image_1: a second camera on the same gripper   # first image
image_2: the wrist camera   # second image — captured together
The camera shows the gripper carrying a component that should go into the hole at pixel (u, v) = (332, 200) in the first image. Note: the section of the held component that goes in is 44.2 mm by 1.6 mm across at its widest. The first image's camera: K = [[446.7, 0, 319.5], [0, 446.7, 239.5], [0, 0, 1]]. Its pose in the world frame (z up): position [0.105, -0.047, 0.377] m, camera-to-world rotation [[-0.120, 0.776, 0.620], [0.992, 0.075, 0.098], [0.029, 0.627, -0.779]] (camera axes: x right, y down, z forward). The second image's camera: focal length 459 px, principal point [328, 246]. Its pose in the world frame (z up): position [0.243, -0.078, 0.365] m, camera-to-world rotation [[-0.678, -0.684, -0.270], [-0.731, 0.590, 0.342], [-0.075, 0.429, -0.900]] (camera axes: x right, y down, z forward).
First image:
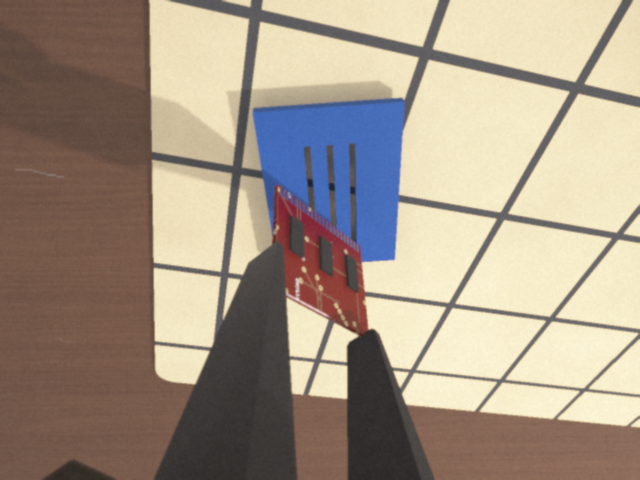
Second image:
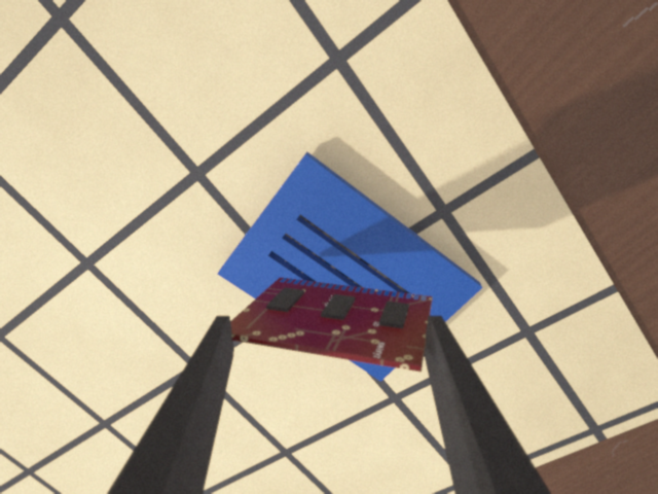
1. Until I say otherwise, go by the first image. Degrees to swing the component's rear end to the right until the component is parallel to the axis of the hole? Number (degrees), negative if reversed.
1
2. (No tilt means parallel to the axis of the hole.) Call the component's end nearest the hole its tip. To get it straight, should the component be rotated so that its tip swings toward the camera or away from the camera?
Away from the camera
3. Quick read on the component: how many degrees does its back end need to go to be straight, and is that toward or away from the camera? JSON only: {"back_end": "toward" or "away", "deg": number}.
{"back_end": "toward", "deg": 15}
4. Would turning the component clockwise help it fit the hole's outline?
Yes.
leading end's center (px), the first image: [321, 218]
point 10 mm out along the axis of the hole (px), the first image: [333, 216]
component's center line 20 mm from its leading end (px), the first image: [323, 266]
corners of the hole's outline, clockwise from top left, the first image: [326, 145], [332, 144], [337, 246], [332, 247]
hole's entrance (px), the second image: [342, 276]
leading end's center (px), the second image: [353, 288]
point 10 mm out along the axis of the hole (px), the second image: [341, 293]
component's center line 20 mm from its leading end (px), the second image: [335, 317]
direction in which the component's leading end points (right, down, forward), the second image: [0.26, -0.26, 0.93]
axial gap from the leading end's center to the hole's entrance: 12.0 mm
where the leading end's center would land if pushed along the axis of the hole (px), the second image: [354, 268]
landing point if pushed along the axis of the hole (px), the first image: [320, 198]
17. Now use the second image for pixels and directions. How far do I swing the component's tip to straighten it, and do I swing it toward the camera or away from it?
9°, toward the camera
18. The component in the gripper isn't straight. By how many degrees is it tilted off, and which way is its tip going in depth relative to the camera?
9°, tip away from the camera
